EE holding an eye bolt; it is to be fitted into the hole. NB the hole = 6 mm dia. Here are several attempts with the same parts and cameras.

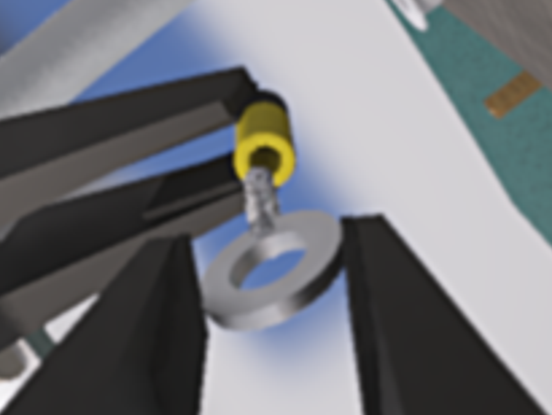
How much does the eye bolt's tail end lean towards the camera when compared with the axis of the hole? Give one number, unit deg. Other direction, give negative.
-0.9

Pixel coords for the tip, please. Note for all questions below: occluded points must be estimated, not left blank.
[258, 180]

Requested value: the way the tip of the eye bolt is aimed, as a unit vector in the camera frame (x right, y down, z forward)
[-0.07, -0.50, 0.86]

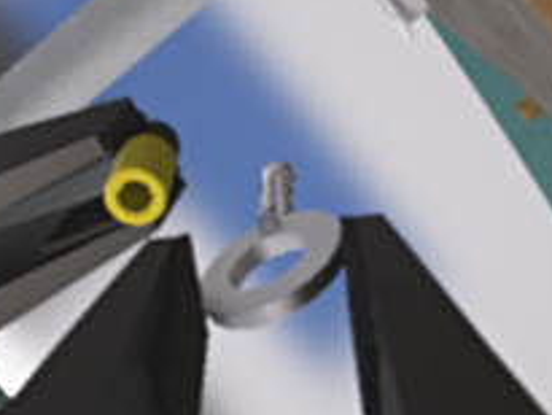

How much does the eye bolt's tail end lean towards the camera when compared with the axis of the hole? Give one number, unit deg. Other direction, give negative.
-3.9

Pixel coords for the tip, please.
[279, 173]

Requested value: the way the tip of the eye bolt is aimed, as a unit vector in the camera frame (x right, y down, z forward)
[0.05, -0.54, 0.84]

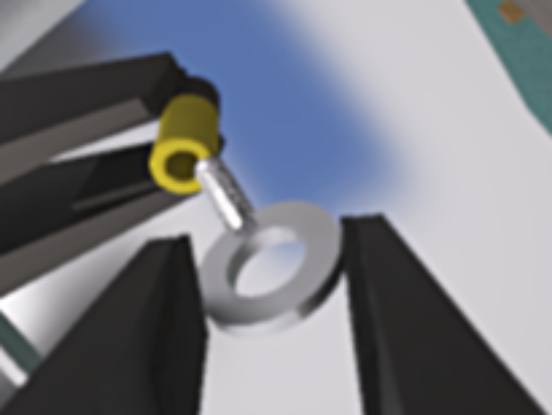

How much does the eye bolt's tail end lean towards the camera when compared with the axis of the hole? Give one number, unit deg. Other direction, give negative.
+3.6

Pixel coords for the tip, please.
[210, 169]

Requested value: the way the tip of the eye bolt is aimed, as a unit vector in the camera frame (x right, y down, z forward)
[-0.34, -0.55, 0.76]

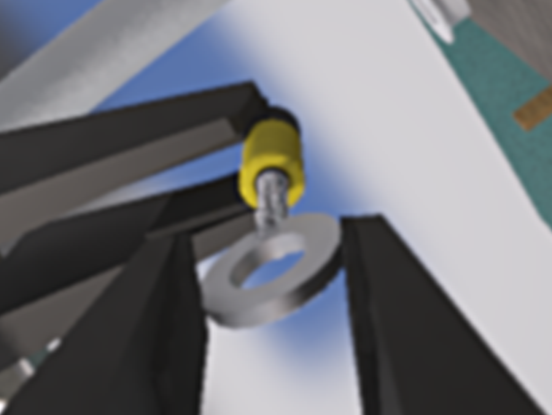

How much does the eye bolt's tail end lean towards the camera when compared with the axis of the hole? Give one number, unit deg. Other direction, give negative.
0.0

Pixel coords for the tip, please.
[272, 183]

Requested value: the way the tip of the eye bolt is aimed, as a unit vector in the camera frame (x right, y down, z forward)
[0.01, -0.48, 0.88]

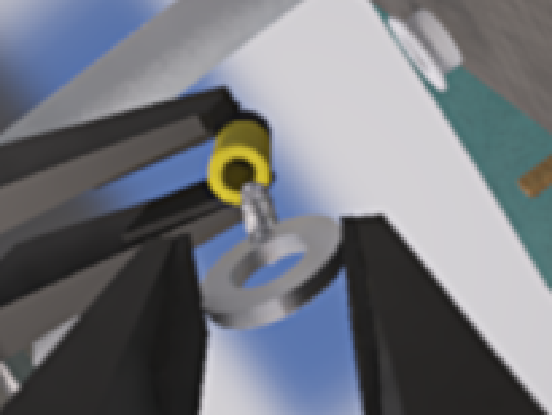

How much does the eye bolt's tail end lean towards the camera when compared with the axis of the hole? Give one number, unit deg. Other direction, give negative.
-0.2

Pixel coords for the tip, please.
[255, 195]

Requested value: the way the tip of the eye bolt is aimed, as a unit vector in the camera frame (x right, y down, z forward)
[-0.09, -0.42, 0.90]

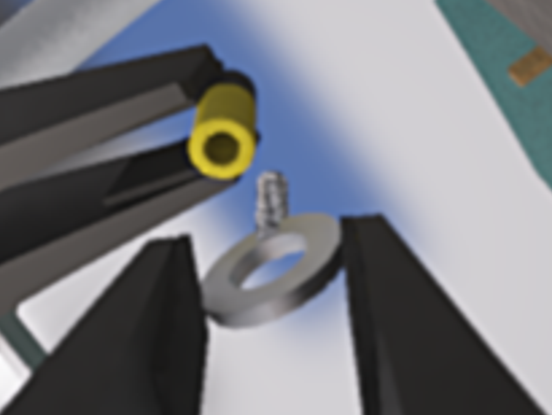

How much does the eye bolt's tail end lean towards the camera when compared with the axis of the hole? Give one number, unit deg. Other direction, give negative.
+3.1

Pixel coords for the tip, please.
[272, 183]

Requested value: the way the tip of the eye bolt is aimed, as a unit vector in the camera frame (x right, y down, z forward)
[0.01, -0.48, 0.88]

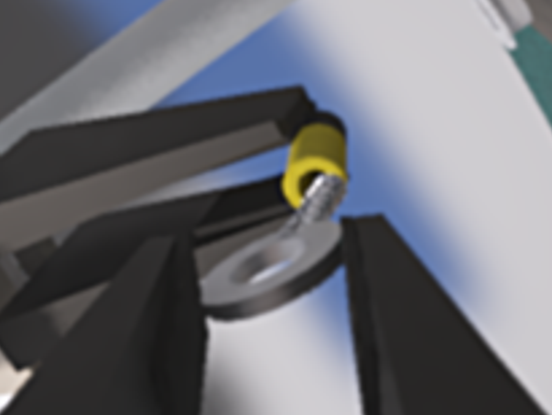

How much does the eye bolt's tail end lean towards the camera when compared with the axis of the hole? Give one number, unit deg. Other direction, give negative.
-1.3

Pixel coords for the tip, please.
[333, 186]

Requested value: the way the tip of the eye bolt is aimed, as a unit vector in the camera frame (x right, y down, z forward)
[0.35, -0.47, 0.81]

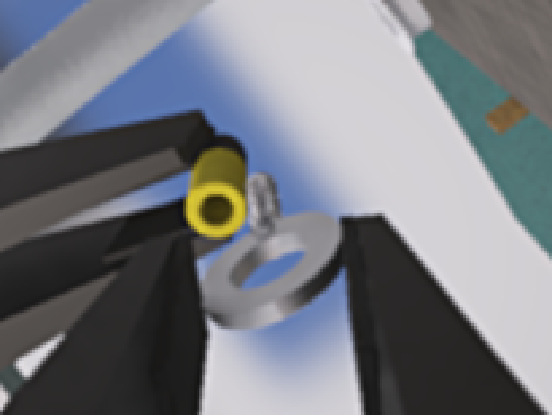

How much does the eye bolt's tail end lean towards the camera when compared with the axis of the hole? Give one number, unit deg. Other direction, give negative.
+0.4

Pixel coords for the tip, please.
[261, 186]

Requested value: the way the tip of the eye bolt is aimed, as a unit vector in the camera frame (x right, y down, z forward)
[-0.06, -0.47, 0.88]
